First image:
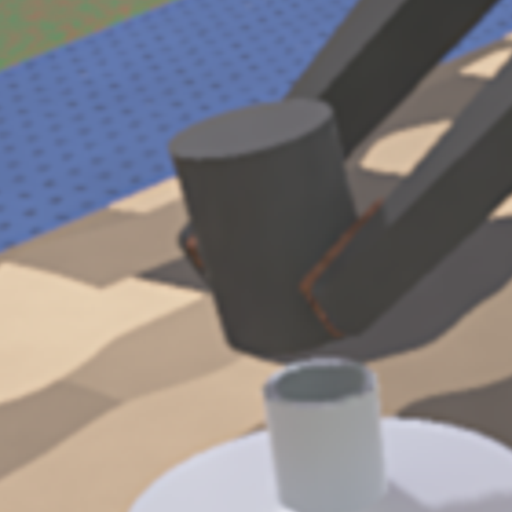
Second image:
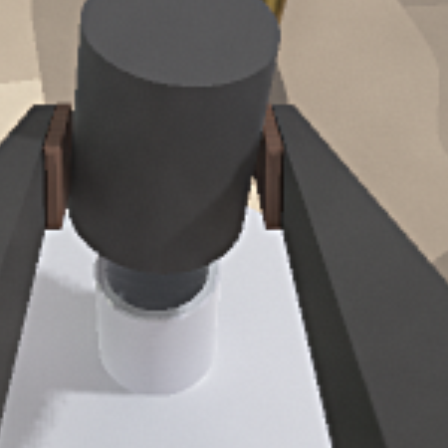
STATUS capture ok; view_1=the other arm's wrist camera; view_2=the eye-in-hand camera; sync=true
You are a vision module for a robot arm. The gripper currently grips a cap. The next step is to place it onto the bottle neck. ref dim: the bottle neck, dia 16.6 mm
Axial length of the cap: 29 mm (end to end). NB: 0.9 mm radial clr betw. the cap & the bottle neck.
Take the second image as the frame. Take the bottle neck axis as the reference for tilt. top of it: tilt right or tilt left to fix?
left
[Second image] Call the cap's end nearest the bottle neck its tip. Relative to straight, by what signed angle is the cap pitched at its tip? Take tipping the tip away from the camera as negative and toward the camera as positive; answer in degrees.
+6°
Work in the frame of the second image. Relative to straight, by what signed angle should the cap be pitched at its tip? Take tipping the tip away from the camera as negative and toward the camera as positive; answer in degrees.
-6°
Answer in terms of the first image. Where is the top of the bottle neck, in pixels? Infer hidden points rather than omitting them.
[319, 382]
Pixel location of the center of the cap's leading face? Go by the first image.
[302, 322]
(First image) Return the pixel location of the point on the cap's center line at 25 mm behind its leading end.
[256, 154]
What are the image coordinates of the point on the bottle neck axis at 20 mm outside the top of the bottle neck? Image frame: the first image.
[304, 252]
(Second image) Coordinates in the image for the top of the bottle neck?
[157, 267]
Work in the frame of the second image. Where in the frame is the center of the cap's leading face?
[156, 208]
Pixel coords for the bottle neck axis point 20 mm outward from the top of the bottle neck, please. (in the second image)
[156, 164]
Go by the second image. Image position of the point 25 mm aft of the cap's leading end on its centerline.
[177, 50]
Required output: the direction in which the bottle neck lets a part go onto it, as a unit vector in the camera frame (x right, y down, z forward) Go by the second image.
[0.00, 0.75, 0.67]
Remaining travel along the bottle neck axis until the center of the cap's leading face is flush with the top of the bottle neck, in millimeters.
9.9 mm
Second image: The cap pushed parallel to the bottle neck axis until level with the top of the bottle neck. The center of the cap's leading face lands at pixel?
[156, 256]
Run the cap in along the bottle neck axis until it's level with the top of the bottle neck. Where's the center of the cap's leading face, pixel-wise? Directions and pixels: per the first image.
[310, 386]
